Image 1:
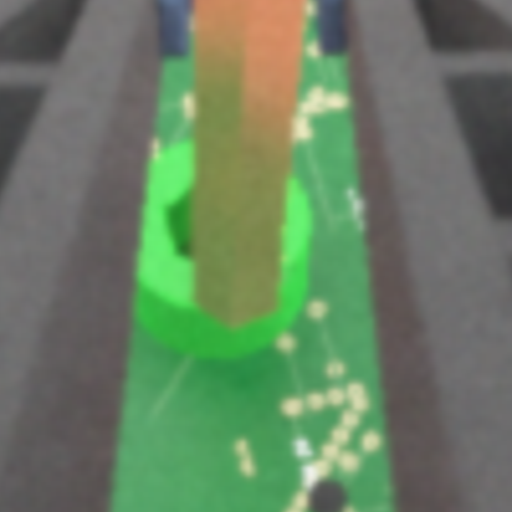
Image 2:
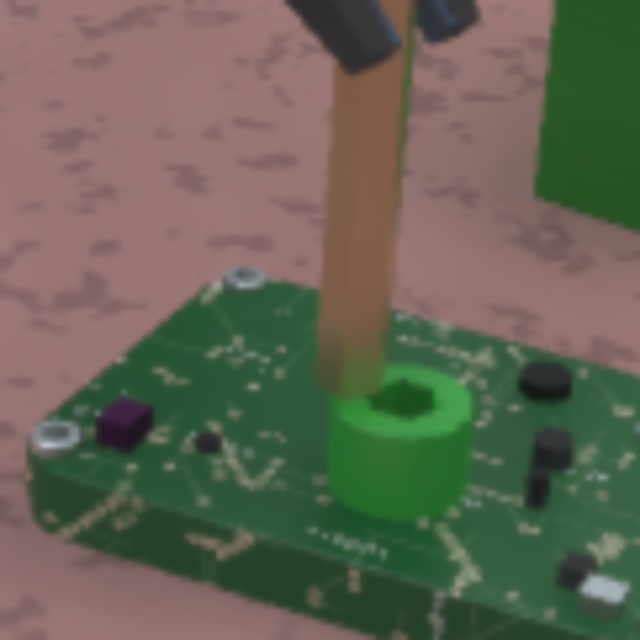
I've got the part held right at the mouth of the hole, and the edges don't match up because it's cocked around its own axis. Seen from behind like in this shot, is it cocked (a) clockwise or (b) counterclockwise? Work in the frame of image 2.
a
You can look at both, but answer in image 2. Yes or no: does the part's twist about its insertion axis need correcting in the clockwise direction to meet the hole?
No
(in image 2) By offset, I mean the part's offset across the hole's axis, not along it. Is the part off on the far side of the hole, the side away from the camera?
Yes
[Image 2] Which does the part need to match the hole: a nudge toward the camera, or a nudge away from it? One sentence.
It needs a nudge toward the camera.
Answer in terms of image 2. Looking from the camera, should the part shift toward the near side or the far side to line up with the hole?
Near side
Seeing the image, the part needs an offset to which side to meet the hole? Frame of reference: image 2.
The right
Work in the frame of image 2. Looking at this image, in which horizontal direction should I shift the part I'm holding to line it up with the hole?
To the right.
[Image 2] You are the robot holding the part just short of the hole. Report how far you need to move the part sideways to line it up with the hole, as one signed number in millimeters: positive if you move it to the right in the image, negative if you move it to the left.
+6.9 mm
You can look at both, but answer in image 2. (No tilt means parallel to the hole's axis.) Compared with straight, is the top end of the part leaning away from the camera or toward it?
Toward
